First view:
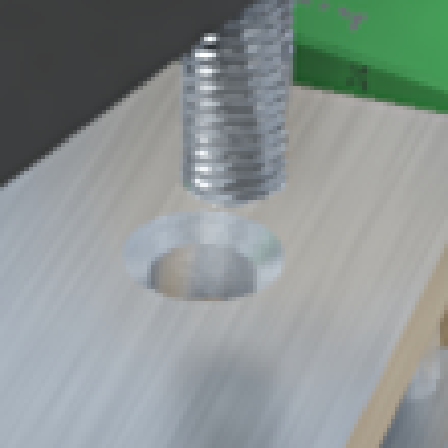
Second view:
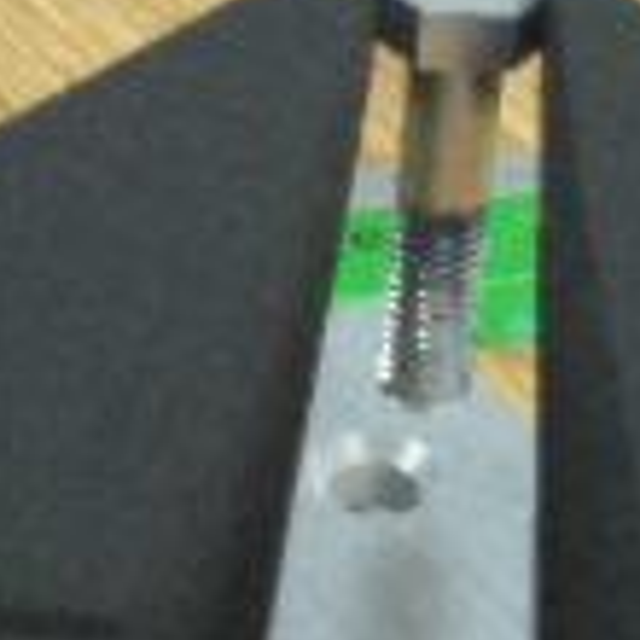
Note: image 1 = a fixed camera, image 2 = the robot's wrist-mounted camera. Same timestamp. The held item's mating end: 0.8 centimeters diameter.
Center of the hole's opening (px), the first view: [203, 255]
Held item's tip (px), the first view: [233, 179]
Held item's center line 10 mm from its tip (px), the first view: [236, 62]
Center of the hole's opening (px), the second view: [374, 472]
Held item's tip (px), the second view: [423, 389]
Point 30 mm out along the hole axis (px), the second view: [401, 160]
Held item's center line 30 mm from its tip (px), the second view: [455, 64]
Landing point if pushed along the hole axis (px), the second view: [415, 477]
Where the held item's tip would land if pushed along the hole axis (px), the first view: [230, 279]
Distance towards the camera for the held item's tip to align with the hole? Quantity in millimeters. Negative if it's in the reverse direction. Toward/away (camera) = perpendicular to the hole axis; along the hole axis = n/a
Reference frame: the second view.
-0.2
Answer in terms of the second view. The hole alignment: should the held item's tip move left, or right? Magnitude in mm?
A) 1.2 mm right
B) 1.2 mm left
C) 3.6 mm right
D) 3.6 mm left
D
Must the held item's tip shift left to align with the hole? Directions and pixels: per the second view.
Yes
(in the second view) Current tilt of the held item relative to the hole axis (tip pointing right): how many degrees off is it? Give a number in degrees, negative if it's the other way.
0
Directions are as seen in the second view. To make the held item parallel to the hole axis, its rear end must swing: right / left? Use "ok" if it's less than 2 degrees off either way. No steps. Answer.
ok
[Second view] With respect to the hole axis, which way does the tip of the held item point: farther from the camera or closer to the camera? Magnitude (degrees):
0 degrees
